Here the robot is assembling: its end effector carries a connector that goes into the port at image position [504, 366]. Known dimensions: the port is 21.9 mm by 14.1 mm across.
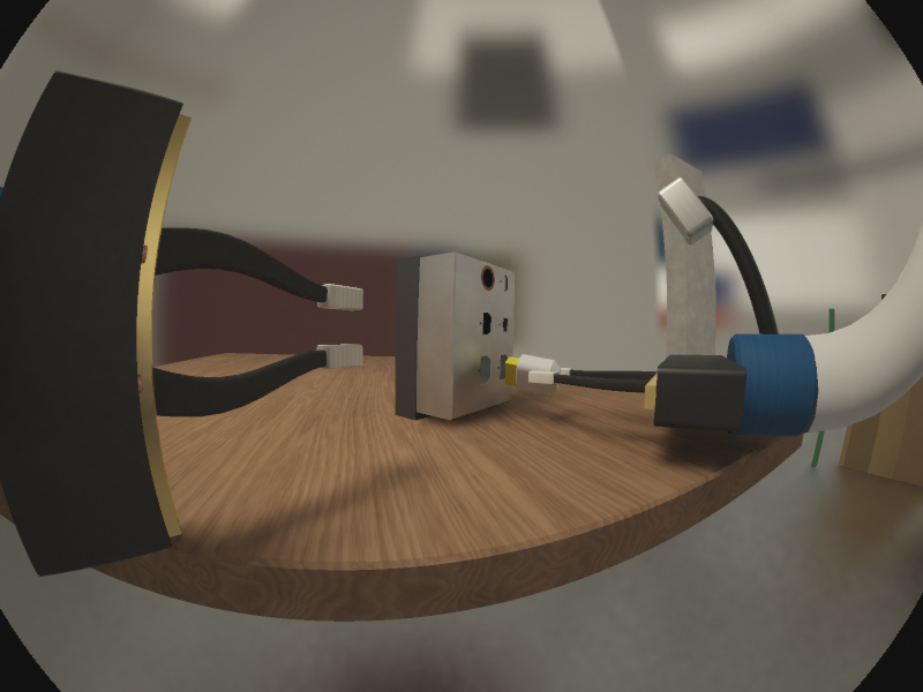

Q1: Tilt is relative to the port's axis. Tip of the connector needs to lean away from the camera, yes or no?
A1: Yes
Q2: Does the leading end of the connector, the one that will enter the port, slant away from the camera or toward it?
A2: toward
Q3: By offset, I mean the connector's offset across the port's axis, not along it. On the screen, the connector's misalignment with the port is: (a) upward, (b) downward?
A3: (b) downward
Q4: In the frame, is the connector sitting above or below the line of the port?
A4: Below
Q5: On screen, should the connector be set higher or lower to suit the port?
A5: higher
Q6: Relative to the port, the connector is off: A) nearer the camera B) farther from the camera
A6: A
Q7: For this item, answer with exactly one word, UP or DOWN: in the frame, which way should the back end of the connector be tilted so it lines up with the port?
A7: UP
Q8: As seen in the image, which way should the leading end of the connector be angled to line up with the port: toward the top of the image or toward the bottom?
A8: bottom
